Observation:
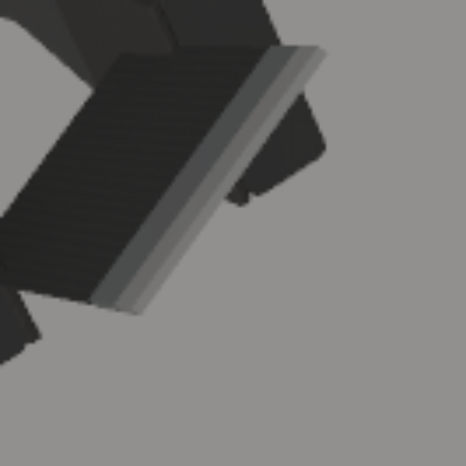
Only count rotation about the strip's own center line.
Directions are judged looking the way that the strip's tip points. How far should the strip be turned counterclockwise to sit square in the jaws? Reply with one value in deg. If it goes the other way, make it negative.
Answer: 22
